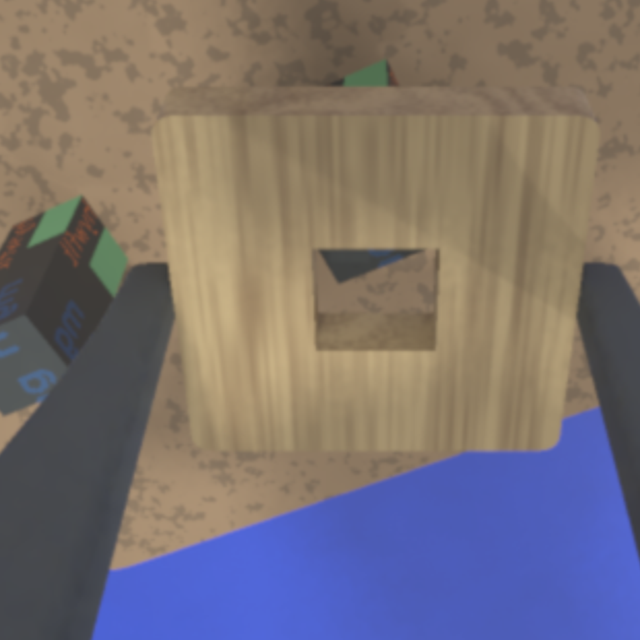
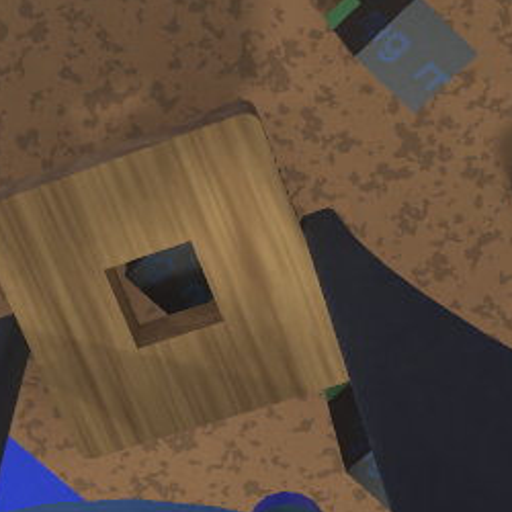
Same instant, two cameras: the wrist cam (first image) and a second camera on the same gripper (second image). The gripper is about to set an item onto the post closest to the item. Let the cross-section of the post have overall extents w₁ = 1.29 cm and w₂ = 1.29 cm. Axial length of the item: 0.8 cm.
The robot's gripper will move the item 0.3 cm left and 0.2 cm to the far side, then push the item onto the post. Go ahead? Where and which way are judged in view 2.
No. That move goes the wrong way. Twist the item 25° counterclockwise, as seen from its tail end. Shift the item 0.3 cm right and 0.2 cm to the far side. Then guide it straight on.
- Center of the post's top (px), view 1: x=362, y=225
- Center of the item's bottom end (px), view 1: x=375, y=264
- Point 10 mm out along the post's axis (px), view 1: x=361, y=271
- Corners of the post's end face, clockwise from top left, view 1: x=290, y=203, x=388, y=161, x=432, y=247, x=338, y=284
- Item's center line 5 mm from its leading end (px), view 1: x=375, y=288
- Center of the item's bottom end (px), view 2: x=164, y=273
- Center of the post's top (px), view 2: x=180, y=276
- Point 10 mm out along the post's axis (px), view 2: x=181, y=305
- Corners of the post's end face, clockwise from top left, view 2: x=124, y=276, x=179, y=224, x=236, y=276, x=181, y=327
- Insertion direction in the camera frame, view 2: [0.09, -0.24, 0.97]
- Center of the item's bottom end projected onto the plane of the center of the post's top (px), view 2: x=164, y=263
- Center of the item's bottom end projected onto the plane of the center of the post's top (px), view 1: x=375, y=247

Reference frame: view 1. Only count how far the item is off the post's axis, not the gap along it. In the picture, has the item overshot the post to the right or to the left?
It has overshot to the right.

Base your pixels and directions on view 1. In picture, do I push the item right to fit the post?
No
